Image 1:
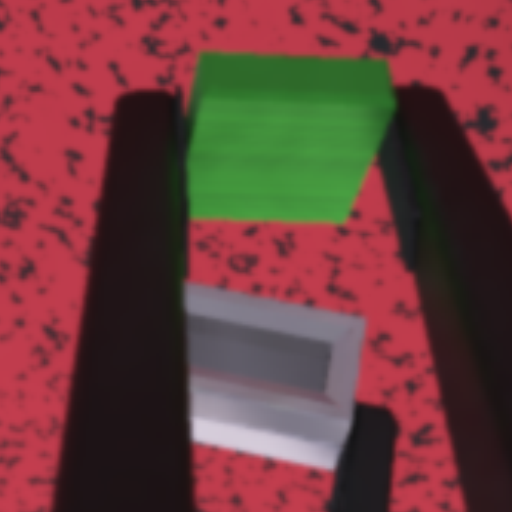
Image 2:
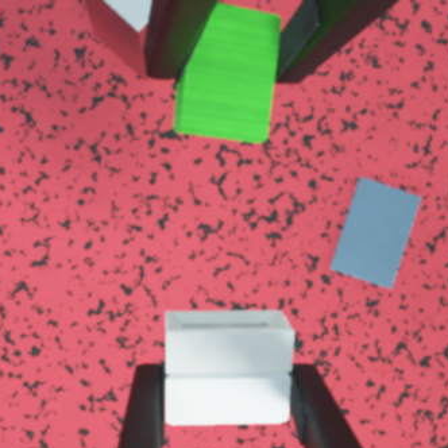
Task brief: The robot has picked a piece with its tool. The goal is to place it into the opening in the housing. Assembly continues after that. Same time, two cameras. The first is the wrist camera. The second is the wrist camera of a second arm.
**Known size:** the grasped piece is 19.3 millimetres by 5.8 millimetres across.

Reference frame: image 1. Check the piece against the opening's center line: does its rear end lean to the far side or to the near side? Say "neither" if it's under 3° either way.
far side
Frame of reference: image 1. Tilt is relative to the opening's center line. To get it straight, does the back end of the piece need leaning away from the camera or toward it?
Toward the camera
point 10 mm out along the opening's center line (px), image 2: (228, 277)
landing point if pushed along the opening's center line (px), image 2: (215, 317)
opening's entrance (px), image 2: (227, 319)
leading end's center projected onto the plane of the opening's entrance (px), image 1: (239, 329)
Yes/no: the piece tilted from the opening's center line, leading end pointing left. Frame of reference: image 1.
yes
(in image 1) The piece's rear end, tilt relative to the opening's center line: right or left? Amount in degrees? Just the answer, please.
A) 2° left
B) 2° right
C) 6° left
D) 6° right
D
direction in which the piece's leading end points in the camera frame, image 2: [-0.10, 0.96, 0.25]
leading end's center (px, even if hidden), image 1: (256, 201)
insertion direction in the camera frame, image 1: [-0.03, 0.53, 0.85]
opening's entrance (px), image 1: (255, 347)
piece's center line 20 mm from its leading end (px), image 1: (289, 102)
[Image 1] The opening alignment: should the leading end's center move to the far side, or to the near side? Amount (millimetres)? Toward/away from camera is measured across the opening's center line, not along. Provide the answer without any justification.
near side, 2 mm
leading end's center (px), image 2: (219, 137)
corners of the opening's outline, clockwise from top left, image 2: (181, 315), (268, 314), (273, 324), (183, 324)
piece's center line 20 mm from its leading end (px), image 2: (230, 35)
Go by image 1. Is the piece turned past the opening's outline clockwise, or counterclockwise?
counterclockwise
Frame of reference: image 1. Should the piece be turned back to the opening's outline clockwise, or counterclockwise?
clockwise
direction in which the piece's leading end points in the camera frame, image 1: [-0.14, 0.59, 0.79]
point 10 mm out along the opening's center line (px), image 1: (259, 320)
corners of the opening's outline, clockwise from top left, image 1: (186, 307), (334, 337), (326, 388), (174, 356)
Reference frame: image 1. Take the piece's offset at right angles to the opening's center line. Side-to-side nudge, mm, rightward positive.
2 mm
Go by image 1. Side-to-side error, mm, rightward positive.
-2 mm
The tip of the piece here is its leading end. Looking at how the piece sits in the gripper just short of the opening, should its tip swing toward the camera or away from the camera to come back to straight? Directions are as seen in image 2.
Its tip should swing 6° away from the camera.
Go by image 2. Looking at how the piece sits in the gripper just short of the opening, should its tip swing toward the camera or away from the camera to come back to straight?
Its tip should swing 6° away from the camera.
